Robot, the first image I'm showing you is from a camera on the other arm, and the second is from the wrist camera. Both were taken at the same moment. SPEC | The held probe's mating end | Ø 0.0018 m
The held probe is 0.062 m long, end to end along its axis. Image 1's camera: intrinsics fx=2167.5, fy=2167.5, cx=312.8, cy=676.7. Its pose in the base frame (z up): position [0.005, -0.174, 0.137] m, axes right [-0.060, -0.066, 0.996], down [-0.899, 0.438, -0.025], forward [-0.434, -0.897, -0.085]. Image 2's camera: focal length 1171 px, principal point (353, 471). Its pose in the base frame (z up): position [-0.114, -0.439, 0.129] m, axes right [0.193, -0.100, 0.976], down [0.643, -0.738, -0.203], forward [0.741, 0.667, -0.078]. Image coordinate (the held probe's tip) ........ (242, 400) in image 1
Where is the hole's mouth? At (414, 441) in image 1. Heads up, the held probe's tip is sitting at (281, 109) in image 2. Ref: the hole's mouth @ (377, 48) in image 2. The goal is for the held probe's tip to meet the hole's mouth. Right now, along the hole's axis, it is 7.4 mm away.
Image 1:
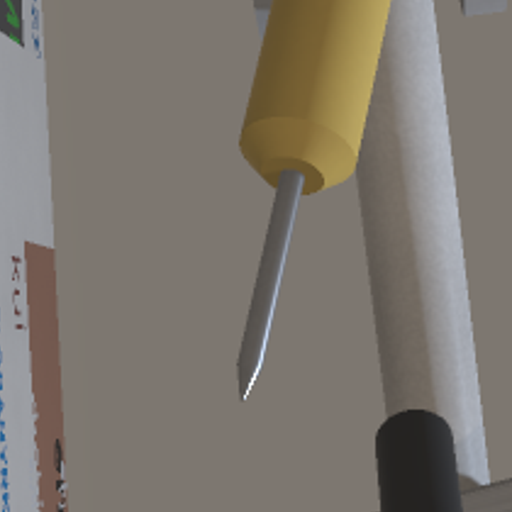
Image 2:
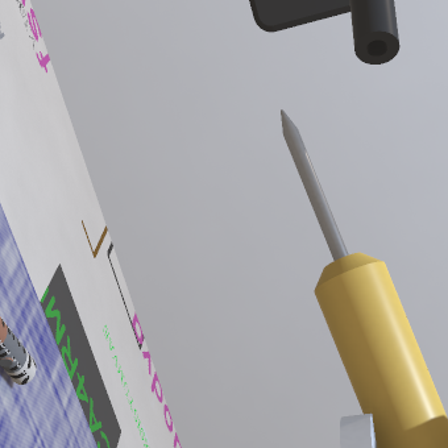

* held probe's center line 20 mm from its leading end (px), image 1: (295, 161)
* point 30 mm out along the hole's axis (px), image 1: (388, 208)
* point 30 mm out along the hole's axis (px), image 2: (401, 263)
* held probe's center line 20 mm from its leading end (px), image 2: (347, 271)
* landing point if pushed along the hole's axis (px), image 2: (278, 60)
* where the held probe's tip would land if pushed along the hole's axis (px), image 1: (242, 464)
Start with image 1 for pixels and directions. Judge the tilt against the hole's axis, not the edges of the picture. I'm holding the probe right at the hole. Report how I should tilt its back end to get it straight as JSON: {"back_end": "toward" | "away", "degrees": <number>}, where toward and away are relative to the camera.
{"back_end": "away", "degrees": 26}
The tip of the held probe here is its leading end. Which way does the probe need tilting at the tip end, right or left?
Right
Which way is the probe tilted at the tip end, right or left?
Left
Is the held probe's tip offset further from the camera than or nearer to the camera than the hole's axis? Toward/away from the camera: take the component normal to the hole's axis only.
further
